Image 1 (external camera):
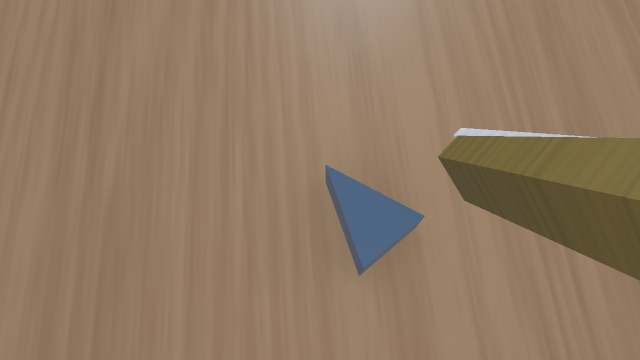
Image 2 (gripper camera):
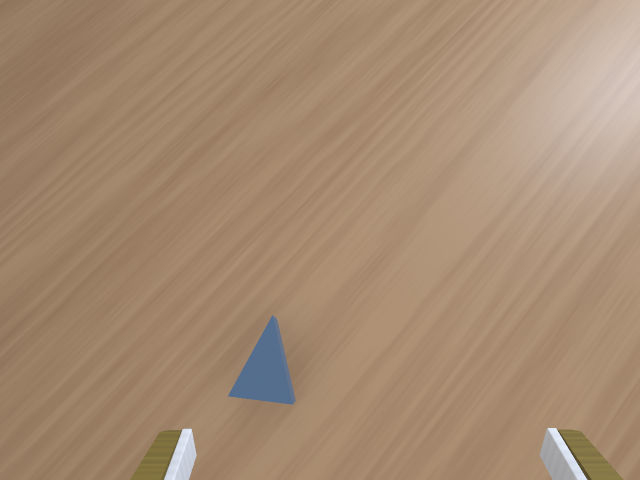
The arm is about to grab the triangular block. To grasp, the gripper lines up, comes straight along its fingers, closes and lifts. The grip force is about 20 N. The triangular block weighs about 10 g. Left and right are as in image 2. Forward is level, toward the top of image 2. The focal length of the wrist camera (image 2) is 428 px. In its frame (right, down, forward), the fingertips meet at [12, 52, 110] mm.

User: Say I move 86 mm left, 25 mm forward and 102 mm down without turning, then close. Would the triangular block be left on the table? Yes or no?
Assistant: Yes
